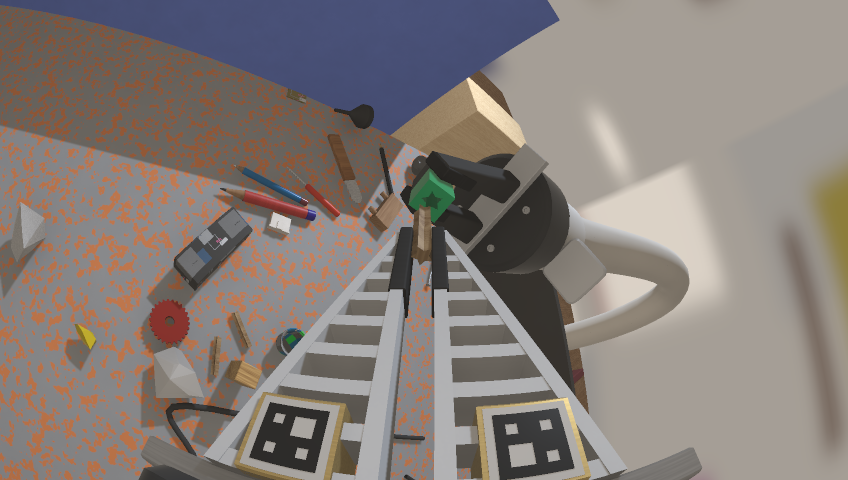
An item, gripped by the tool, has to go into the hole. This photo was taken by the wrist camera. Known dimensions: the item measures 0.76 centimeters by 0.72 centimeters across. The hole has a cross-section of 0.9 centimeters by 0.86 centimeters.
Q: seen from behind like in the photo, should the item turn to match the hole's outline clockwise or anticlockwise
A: clockwise
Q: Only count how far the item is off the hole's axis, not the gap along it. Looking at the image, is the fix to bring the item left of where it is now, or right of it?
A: The fix is to bring it right.
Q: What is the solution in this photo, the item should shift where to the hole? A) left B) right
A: B
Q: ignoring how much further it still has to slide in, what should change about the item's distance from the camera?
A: make it closer
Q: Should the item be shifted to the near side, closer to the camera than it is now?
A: Yes
